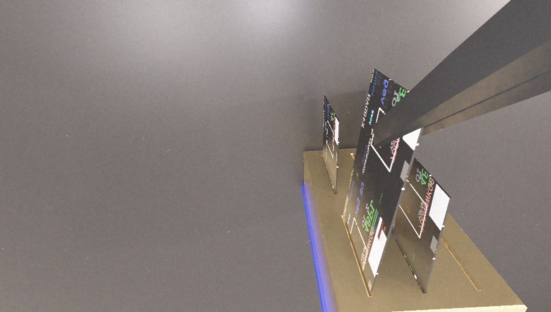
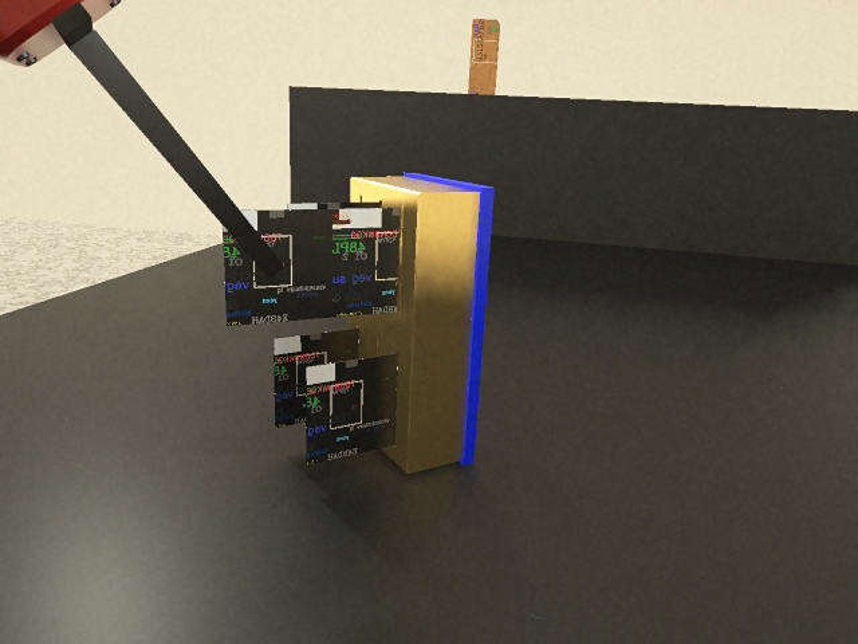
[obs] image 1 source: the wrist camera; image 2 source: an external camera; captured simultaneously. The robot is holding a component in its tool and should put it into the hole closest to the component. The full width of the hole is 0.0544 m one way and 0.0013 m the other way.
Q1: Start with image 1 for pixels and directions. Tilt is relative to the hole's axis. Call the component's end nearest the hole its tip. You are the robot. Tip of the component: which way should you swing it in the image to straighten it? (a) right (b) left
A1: a
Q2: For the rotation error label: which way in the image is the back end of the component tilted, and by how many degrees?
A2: Right, 6°
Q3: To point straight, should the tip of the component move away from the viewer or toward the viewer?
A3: away
